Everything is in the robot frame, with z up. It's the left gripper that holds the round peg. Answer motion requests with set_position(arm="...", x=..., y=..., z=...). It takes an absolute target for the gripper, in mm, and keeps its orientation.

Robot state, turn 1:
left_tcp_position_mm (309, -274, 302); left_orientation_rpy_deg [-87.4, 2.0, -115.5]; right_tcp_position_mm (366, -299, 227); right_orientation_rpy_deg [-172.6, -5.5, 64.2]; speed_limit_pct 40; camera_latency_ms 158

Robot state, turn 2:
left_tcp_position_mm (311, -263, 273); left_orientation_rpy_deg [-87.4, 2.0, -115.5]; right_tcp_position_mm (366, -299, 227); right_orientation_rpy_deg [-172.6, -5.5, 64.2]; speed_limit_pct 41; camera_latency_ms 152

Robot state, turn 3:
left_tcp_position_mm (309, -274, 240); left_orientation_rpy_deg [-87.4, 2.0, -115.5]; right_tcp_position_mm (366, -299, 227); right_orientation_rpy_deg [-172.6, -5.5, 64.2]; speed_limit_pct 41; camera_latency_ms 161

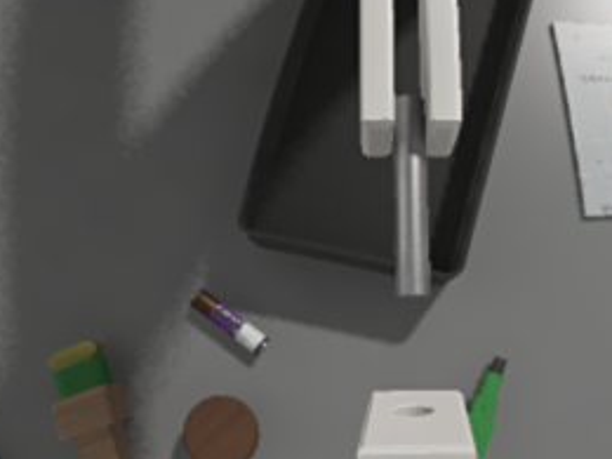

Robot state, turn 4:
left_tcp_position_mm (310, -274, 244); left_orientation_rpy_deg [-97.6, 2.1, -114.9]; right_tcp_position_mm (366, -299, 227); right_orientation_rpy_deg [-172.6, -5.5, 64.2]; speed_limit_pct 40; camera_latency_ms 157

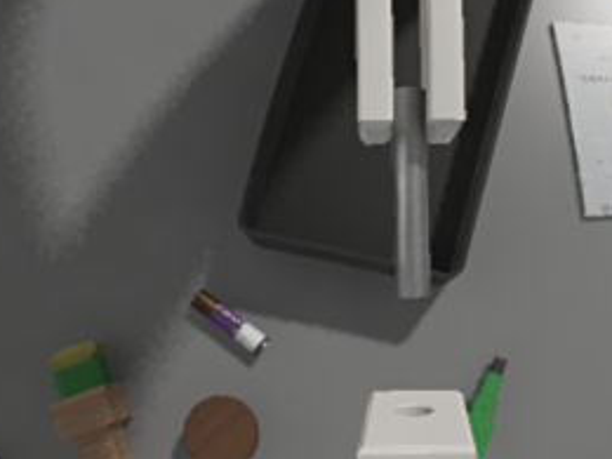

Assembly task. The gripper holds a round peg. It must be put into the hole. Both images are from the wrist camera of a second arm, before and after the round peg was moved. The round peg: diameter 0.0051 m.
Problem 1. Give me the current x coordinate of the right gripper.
366
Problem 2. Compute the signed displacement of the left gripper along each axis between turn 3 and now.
(1, 0, 4)
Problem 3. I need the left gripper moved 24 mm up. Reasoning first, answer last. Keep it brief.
Now at (310, -274, 244)
Move by (0, 0, 24)
x: 310 + 0 = 310
y: -274 + 0 = -274
z: 244 + 24 = 268
=> set_position(arm="left", x=310, y=-274, z=268)
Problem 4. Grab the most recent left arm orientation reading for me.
[-97.6, 2.1, -114.9]
